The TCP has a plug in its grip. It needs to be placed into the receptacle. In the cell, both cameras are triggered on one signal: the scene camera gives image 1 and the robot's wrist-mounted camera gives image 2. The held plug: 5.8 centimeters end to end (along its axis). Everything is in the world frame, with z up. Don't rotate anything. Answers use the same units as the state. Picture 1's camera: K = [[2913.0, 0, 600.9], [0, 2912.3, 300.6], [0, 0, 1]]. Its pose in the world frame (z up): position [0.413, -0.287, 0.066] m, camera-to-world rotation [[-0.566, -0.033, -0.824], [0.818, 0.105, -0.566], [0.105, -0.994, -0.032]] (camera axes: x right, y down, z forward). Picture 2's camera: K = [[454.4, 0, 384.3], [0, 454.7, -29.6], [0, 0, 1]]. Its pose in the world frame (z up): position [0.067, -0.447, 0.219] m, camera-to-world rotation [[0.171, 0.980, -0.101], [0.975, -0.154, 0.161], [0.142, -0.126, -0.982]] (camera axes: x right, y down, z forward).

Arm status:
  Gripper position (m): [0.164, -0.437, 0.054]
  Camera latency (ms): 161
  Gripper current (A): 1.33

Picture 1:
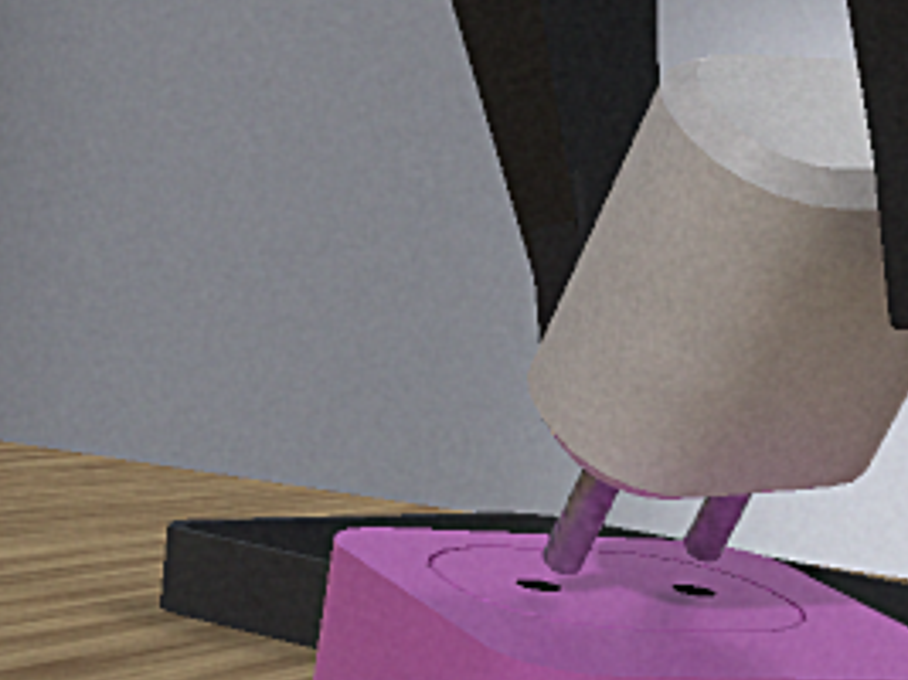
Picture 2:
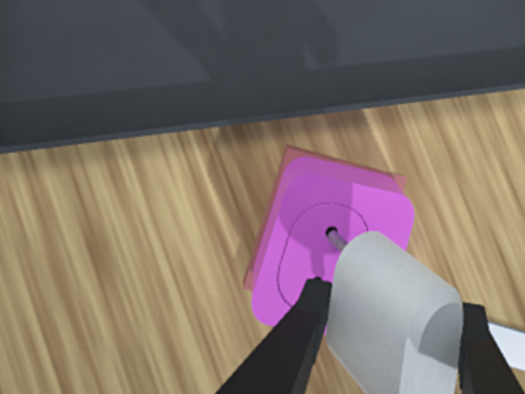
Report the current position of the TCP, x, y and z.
[0.164, -0.437, 0.054]
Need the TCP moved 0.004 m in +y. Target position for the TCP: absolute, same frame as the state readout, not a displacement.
[0.164, -0.433, 0.054]
